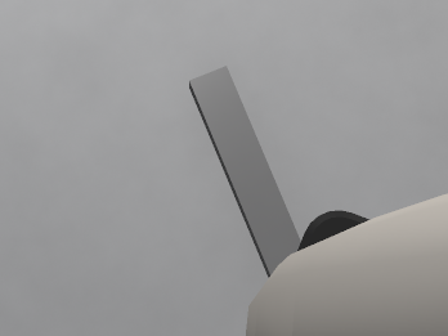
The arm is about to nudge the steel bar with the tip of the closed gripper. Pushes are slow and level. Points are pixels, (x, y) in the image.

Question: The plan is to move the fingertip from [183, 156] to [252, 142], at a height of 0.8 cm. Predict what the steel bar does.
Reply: It slides, and turns clockwise by about 25° (seen from above).
